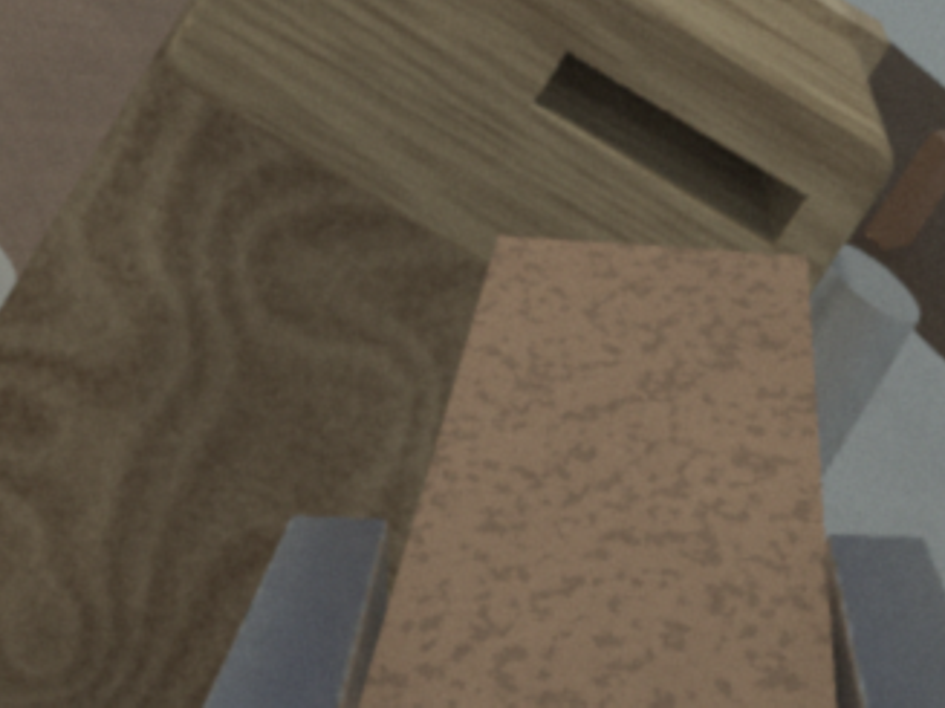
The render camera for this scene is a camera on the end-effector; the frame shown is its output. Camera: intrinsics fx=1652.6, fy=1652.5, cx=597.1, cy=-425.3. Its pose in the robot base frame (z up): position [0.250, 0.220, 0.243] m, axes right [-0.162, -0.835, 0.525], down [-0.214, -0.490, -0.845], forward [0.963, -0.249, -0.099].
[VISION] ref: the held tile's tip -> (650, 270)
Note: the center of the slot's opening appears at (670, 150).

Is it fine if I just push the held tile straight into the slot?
Not yet. Swing the held tile's tail end 4.1° right, pivoting on its tip. Roll it 30.5° clockwise, as seen from its tail end. Shift the held tile 3 mm right. Then guide it straight in.
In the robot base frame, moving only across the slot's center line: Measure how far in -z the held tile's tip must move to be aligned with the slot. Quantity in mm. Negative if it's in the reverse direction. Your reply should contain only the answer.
-2
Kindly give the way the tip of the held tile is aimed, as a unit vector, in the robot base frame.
[0.96, -0.27, 0.04]
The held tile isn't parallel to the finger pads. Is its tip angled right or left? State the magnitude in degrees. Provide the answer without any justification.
Right, 4.0°
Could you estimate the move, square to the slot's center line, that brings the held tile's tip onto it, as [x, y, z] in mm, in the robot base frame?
[-0.5, -2.2, 2.2]
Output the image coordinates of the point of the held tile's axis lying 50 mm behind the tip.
(617, 570)
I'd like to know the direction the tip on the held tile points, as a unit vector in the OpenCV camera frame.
[0.09, -0.11, 0.99]
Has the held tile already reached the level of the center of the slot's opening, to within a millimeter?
No
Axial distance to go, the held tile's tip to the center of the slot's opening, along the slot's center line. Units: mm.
30 mm
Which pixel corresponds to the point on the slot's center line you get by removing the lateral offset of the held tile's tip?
(676, 266)
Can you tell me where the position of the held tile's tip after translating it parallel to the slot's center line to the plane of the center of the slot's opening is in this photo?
(648, 155)
